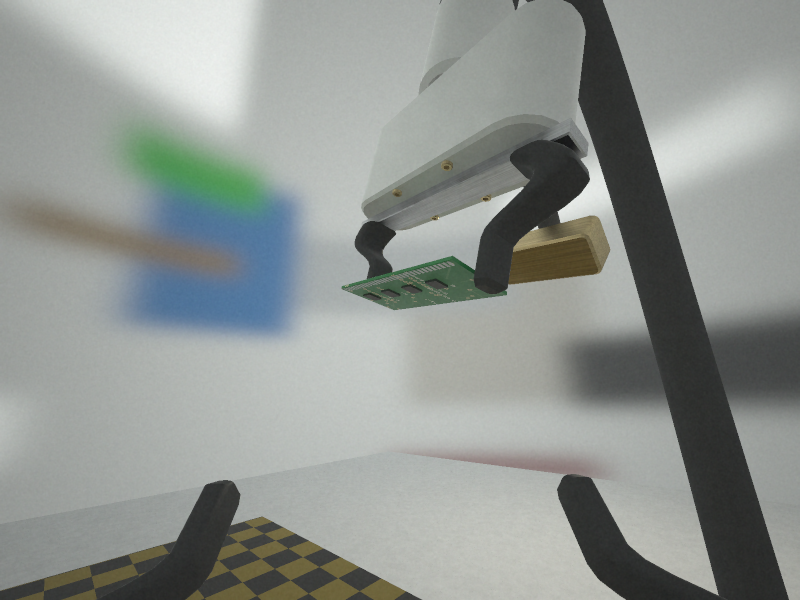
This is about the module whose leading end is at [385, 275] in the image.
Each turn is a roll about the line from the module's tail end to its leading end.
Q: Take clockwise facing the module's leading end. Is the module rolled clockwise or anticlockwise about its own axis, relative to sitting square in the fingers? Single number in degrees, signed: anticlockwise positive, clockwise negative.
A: +4.8
